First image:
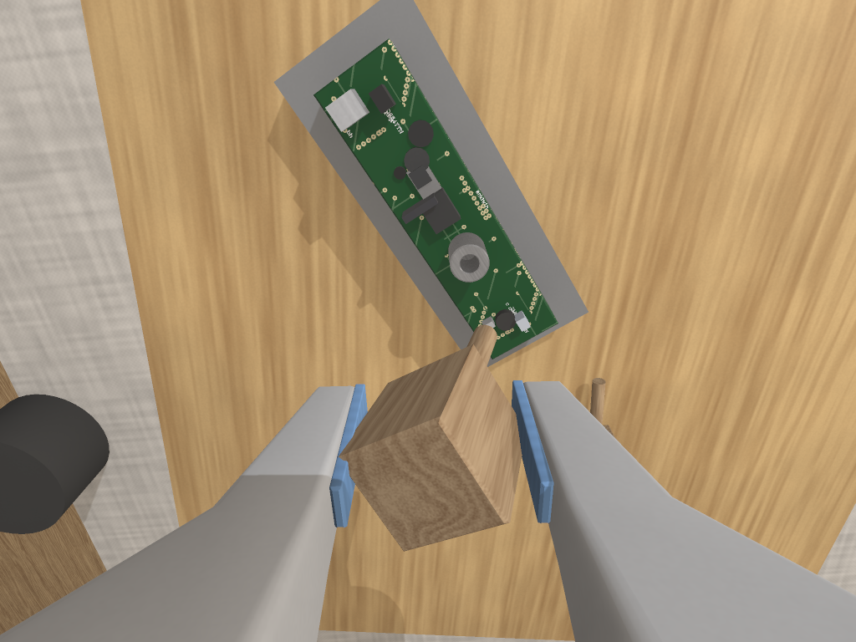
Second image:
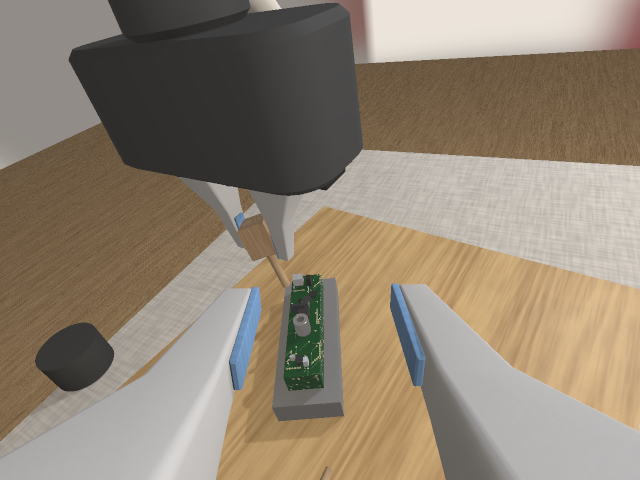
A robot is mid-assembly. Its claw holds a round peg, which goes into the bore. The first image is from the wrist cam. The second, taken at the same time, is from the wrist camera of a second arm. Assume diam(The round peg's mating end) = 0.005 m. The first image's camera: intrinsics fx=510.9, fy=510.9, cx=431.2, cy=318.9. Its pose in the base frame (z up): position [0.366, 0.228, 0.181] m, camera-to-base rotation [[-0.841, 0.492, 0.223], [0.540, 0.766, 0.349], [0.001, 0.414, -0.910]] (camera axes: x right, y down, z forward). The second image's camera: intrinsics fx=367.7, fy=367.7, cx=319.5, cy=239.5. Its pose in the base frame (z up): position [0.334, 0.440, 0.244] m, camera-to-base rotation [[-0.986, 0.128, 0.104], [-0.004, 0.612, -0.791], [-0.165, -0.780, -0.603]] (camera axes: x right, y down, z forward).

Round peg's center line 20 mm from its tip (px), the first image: [465, 382]

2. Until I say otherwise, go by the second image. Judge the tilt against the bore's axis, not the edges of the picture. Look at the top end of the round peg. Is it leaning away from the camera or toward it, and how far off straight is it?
Away from the camera, 12 degrees

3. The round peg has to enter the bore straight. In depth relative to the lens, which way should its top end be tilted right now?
Toward the lens
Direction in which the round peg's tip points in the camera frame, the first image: [0.27, -0.38, 0.88]
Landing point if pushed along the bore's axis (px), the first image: [472, 276]
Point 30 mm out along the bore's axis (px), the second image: [291, 288]
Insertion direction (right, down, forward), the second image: [0.16, 0.78, 0.60]

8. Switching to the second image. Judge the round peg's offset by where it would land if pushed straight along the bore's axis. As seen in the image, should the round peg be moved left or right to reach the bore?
Right
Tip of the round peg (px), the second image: [286, 285]
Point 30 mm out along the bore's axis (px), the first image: [479, 307]
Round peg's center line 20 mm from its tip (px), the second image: [273, 259]
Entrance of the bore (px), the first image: [469, 264]
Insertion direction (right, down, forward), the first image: [0.00, -0.41, 0.91]
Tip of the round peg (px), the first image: [485, 335]

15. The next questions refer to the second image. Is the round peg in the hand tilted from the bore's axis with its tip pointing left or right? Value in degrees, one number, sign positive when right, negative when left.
9

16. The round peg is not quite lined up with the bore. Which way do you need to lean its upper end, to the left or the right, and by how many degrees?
To the right, 9°
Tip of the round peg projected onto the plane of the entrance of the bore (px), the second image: [298, 322]
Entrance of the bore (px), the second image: [300, 318]

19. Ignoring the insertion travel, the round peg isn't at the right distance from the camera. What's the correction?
Move it farther from the camera.

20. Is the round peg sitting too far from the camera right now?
No
